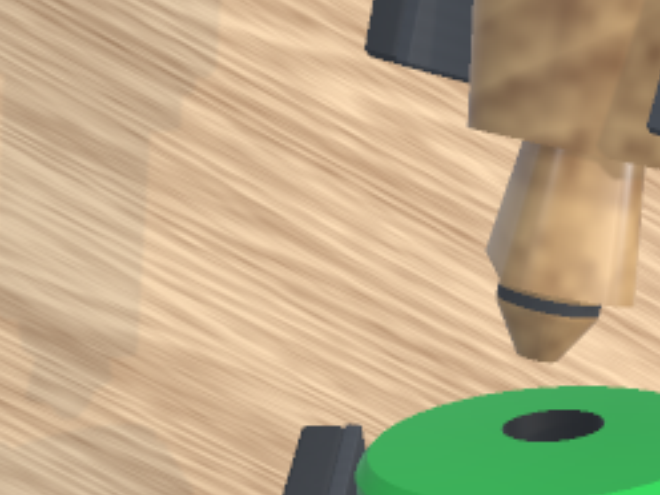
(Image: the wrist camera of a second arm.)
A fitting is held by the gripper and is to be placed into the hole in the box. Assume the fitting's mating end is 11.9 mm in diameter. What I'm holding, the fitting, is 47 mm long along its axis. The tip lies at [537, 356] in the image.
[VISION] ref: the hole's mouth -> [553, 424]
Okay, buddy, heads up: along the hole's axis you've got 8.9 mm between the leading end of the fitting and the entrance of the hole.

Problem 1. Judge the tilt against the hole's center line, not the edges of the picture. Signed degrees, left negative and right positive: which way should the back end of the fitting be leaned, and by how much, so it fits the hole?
-16°

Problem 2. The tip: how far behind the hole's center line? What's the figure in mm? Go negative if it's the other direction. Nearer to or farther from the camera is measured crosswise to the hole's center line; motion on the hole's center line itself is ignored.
-1.3

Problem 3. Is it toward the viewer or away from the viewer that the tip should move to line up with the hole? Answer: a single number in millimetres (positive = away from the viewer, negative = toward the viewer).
1.3
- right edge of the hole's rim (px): [604, 421]
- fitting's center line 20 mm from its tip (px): [573, 182]
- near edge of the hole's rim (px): [554, 441]
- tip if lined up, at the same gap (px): [547, 352]
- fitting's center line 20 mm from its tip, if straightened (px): [523, 179]
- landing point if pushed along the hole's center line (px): [542, 429]
